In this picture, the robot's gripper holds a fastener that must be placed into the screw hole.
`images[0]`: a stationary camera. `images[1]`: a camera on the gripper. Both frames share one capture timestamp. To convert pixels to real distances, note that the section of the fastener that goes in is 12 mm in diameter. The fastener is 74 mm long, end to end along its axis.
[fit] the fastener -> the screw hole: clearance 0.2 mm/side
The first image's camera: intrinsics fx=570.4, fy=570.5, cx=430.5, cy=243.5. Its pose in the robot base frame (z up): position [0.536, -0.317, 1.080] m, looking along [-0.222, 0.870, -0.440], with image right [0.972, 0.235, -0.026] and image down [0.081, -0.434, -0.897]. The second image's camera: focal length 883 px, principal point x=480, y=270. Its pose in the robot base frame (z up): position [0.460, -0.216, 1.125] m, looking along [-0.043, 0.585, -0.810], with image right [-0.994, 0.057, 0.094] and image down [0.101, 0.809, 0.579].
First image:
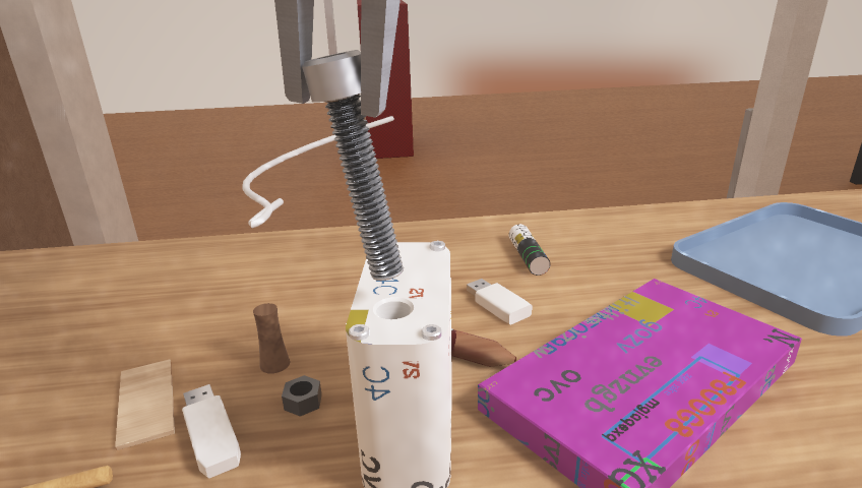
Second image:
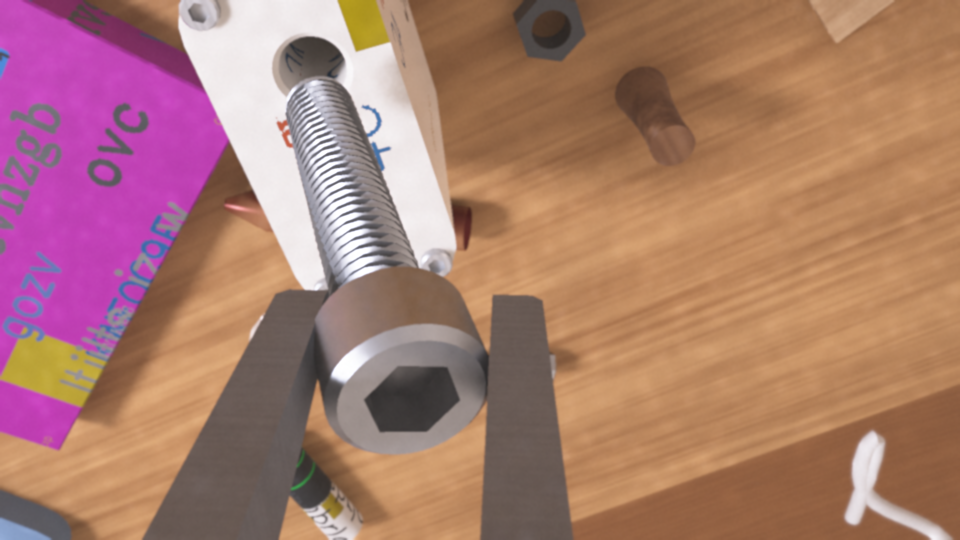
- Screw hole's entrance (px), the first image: x=393, y=308
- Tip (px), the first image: x=387, y=273
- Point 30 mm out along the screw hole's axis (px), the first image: x=388, y=231
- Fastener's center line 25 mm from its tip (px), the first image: x=370, y=206
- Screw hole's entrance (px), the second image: x=312, y=71
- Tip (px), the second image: x=319, y=107
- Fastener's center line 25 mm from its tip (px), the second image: x=341, y=178
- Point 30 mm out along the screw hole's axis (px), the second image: x=301, y=147
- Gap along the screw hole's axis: 13.2 mm
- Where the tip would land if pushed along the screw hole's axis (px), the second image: x=322, y=76
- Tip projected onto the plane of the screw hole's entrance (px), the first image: x=389, y=305
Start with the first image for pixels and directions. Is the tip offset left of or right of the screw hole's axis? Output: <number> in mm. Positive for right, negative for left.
-1.2
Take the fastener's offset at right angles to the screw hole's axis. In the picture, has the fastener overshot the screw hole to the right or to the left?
It has overshot to the left.
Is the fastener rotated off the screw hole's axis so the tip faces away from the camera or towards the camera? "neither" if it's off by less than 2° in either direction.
Towards
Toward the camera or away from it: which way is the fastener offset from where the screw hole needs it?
Away
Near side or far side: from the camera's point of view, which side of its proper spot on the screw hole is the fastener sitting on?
Far side
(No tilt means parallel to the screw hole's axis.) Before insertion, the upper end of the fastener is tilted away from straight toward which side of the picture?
Left
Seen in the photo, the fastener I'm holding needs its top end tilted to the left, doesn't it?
No
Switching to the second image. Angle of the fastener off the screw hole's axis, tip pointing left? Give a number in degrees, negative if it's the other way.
11
